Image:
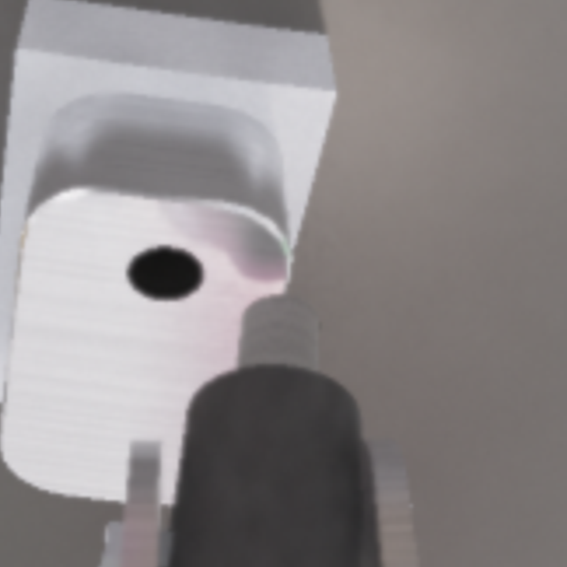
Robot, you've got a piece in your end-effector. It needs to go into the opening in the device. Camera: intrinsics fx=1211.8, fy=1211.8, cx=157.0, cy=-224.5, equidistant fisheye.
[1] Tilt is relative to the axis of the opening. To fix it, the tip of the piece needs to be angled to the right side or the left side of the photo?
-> It needs to be angled to the left side.

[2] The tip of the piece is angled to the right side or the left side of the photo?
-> It is angled to the right side.

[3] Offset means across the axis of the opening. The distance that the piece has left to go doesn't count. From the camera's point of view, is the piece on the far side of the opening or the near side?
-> The far side

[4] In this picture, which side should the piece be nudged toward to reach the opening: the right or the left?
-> It should be nudged toward the left.
